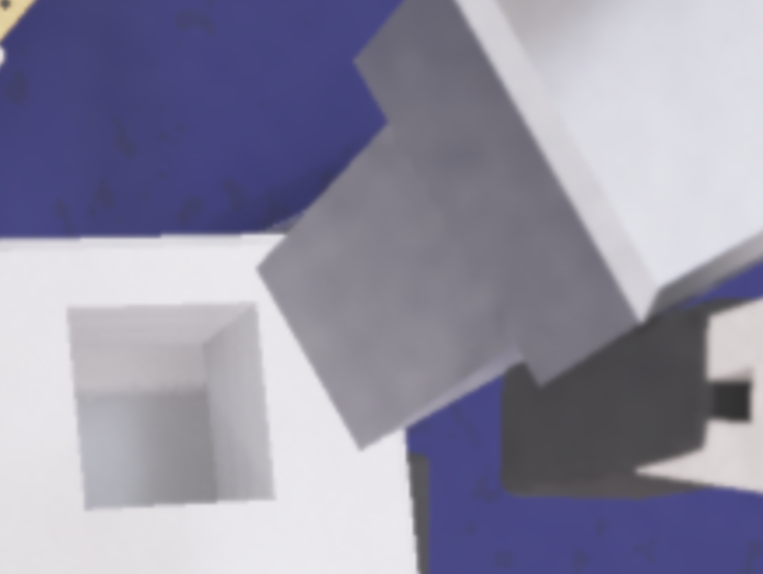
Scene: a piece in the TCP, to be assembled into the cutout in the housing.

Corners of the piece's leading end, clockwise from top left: (264, 276), (412, 200), (504, 361), (358, 442)
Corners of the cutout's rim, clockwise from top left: (65, 307), (257, 301), (276, 499), (84, 510)
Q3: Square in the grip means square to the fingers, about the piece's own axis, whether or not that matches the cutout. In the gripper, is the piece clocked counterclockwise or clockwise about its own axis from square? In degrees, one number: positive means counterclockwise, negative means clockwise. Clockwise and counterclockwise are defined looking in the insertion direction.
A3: 28
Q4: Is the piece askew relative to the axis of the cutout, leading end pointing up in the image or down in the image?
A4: Down
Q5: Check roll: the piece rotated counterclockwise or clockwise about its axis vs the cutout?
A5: Counterclockwise
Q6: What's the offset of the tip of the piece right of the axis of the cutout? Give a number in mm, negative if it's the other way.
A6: 7.2
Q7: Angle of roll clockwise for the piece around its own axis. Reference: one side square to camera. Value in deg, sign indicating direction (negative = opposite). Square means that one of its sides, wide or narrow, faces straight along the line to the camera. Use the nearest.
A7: 11
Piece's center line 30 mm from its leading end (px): (649, 98)
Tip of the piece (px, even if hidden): (385, 319)
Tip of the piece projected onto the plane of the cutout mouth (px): (256, 402)
